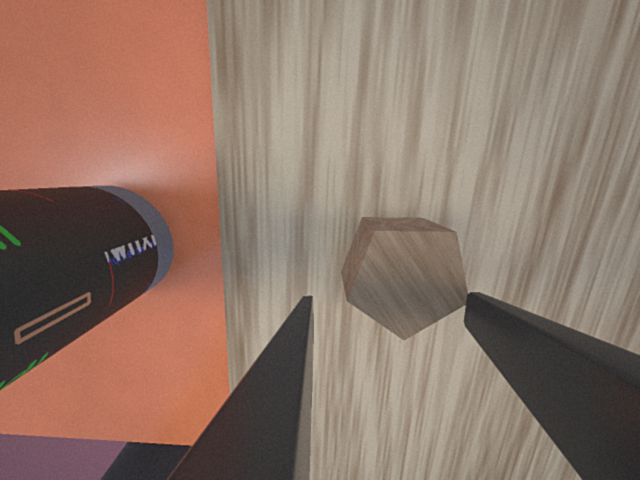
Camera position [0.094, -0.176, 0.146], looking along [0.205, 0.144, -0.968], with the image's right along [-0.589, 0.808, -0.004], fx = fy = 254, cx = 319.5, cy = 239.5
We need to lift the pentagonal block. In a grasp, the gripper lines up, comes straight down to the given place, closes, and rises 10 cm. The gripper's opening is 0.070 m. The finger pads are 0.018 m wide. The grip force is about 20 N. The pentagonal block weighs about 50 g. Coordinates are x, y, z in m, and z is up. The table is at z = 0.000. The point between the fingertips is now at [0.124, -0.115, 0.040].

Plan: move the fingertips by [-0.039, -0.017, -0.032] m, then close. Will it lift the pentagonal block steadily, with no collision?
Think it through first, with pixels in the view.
Open fingertips: [331, 213] and [460, 209]
Their height above the table: 0.008 m
Way in: clear.
The fingers overlap it by 0.029 m from their tips.
Width at the pads: 0.040 m
Once gripped, the pads press on it about 20° from head-on.
Weight: about 50 g
Center of mass: [398, 268], 0.024 m horizontally from the middle of where it's gripped
The pads can hold that.
Answer: Yes.
